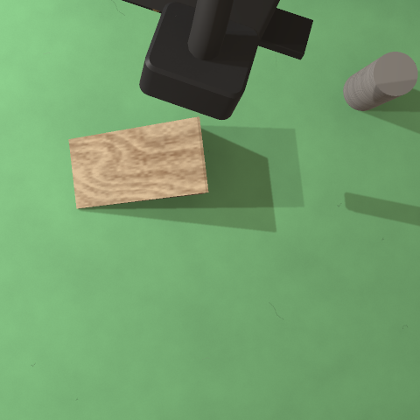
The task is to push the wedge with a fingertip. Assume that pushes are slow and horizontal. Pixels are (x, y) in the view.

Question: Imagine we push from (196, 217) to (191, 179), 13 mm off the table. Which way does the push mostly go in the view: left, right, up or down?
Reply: up

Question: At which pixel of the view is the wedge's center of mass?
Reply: (154, 163)

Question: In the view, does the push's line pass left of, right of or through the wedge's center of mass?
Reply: Right of it

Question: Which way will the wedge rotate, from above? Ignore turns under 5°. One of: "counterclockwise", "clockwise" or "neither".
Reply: counterclockwise
